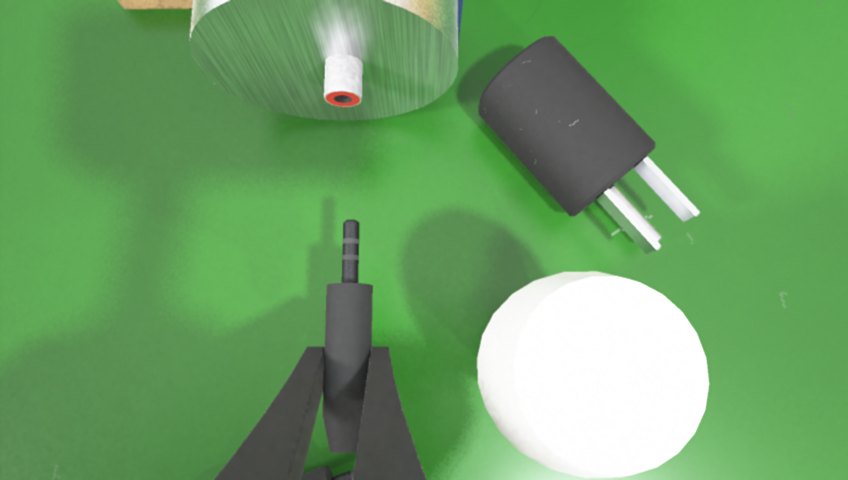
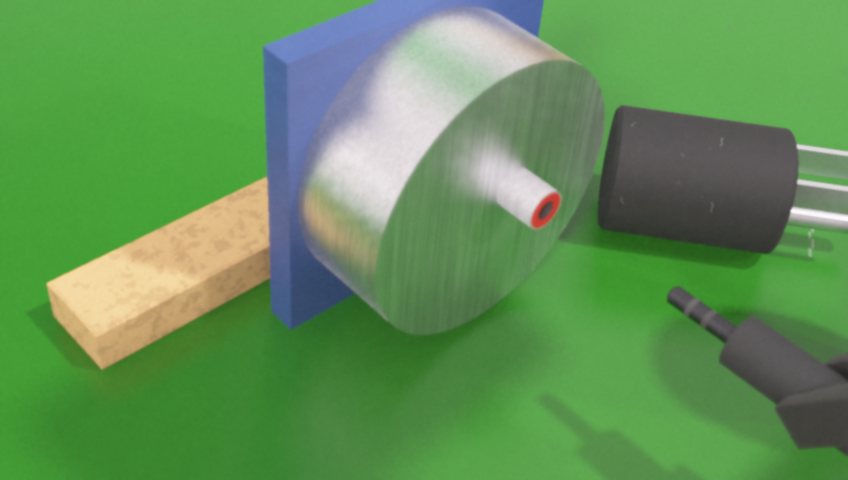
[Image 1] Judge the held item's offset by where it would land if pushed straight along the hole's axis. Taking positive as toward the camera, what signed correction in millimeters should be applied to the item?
+0.6 mm
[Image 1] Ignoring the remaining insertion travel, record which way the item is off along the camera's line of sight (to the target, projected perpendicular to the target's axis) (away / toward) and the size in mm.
Away, 0.6 mm
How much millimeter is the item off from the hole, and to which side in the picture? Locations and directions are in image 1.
2.6 mm to the right
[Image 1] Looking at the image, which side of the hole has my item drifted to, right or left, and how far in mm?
Right, 2.6 mm
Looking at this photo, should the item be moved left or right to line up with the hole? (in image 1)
It should be moved left.
